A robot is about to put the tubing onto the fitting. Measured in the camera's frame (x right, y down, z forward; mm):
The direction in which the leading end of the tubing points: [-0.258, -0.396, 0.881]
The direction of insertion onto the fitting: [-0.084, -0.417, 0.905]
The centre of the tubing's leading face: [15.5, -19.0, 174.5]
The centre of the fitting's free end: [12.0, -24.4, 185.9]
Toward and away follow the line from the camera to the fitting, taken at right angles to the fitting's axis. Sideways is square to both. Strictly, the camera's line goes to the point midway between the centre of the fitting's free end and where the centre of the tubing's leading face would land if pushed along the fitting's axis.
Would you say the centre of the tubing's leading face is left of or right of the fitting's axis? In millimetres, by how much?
right, 2.1 mm
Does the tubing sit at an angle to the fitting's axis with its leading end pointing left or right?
left
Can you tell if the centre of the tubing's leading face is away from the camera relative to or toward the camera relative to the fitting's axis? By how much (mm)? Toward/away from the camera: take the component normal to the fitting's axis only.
away, 1.2 mm
